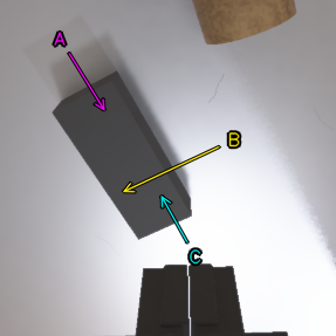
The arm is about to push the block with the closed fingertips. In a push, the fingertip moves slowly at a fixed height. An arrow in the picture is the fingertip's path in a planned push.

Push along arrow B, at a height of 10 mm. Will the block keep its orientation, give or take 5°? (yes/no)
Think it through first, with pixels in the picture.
The push goes from (219, 146) to (124, 191).
In the picture, it goes mostly left.
The center of mass is at (128, 159).
The push's line passes below the center of mass.
Pushing left, below the center of mass, turns it clockwise.
Answer: no
